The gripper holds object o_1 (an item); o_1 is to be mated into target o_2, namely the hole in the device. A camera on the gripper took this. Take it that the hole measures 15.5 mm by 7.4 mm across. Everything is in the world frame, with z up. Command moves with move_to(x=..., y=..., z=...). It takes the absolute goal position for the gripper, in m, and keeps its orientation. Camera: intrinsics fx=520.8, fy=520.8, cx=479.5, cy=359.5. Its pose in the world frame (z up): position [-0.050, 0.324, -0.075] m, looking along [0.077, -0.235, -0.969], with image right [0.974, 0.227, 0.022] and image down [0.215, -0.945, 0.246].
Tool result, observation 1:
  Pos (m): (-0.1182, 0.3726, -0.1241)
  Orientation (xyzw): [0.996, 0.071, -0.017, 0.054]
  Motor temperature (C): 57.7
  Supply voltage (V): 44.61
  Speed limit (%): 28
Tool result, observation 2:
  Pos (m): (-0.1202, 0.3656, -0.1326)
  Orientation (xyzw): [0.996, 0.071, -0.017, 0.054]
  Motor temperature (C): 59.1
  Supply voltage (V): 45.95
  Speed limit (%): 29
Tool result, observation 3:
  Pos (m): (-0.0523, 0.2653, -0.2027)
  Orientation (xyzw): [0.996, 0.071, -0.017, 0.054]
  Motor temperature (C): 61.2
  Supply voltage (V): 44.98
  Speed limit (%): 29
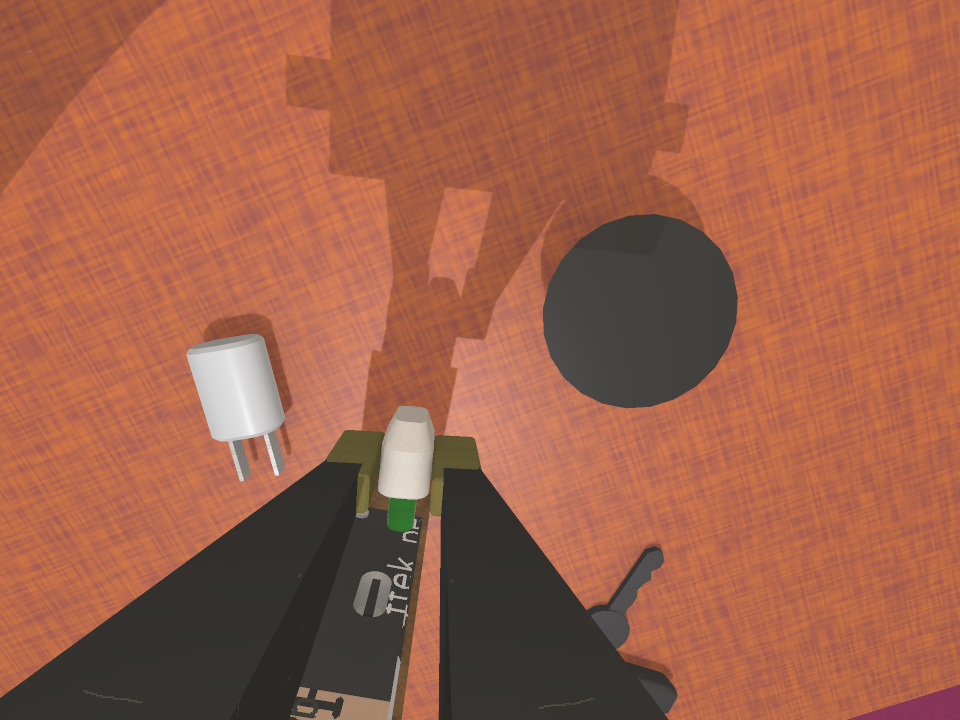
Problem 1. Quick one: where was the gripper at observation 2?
(-0.1202, 0.3656, -0.1326)
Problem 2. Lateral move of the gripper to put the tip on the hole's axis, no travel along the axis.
move_to(x=-0.0549, y=0.2653, z=-0.1863)
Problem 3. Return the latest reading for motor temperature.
61.2 C
